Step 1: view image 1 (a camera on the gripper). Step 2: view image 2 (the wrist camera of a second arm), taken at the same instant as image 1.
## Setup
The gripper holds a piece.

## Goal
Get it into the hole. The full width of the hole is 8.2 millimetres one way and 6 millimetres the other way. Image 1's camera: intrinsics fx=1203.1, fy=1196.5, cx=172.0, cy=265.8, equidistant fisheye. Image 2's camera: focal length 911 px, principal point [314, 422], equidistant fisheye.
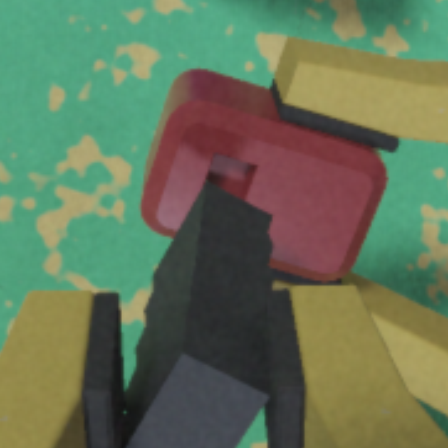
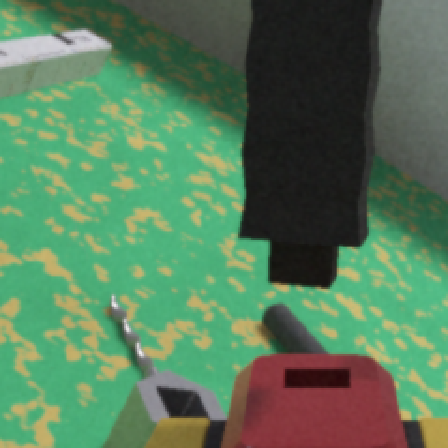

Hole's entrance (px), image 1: [226, 186]
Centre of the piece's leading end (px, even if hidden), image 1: [213, 230]
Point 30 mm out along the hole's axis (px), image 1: [231, 286]
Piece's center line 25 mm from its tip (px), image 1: [204, 310]
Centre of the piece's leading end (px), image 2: [303, 281]
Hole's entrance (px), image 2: [316, 377]
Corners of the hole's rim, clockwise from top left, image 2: [284, 368], [348, 368], [350, 387], [283, 387]
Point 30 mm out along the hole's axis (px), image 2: [317, 136]
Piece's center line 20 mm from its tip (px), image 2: [311, 116]
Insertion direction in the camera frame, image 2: [0.00, 0.90, 0.43]
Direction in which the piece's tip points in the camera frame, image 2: [-0.05, 0.93, 0.37]
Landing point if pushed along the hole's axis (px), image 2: [303, 373]
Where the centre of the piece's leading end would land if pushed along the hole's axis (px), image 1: [212, 194]
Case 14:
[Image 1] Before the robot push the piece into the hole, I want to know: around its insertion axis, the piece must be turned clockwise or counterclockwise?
Counterclockwise
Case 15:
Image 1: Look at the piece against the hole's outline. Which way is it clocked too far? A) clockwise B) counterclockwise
A
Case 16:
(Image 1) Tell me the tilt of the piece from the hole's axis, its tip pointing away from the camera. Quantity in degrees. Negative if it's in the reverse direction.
4.1
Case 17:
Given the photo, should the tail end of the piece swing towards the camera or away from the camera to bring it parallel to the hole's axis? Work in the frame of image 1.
Away
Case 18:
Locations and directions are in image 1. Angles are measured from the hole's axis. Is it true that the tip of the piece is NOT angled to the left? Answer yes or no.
yes
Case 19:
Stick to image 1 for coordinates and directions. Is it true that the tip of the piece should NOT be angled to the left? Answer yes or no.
no
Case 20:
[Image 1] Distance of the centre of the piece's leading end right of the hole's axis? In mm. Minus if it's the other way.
-1.9
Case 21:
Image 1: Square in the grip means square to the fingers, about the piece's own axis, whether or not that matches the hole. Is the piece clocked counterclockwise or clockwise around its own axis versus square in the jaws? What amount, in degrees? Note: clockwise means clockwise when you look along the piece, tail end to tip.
29.0° clockwise
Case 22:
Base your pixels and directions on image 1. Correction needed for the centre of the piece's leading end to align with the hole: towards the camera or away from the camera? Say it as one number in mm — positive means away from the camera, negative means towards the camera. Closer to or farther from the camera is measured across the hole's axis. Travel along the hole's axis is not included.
-1.1
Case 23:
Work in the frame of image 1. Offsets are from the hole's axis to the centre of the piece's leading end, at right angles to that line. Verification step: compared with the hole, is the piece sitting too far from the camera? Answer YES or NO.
YES
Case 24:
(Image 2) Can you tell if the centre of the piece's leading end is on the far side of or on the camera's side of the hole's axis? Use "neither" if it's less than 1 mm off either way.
Far side
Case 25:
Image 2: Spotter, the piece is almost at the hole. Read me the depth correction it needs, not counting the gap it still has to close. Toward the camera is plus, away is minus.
+1.4 mm
